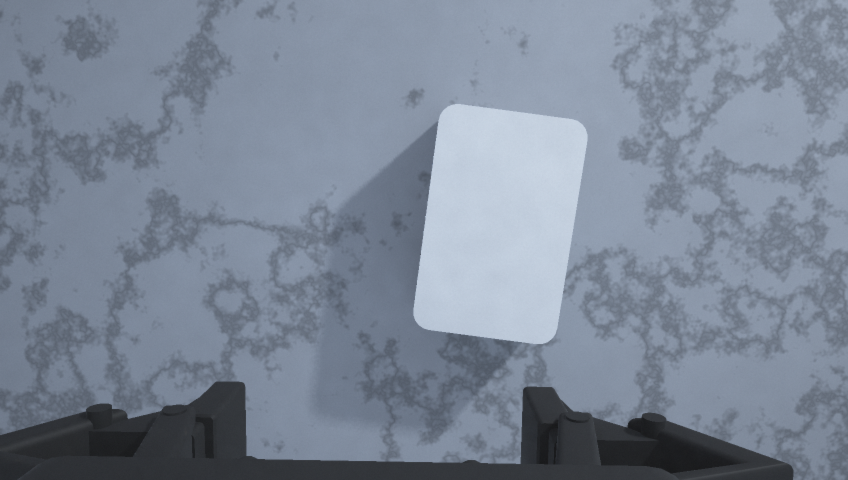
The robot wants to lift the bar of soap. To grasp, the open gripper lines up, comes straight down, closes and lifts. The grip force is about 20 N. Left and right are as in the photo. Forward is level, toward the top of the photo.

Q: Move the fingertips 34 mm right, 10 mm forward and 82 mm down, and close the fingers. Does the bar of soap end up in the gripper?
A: No.
